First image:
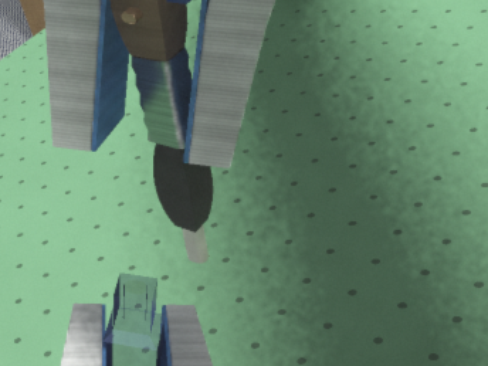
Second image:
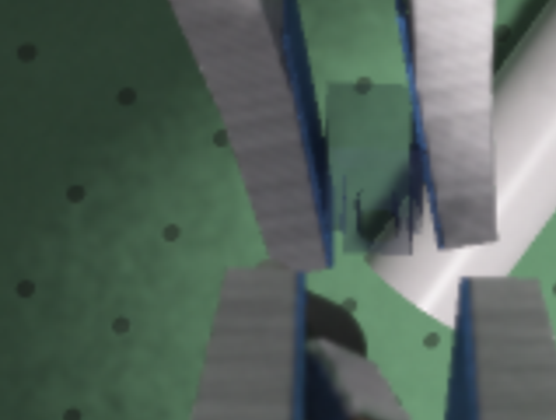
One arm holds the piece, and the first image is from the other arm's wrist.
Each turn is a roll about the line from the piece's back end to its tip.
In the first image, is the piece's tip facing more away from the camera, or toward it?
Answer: Away

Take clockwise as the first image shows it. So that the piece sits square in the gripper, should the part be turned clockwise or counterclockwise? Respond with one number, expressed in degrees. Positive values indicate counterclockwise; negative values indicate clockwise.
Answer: 26.0
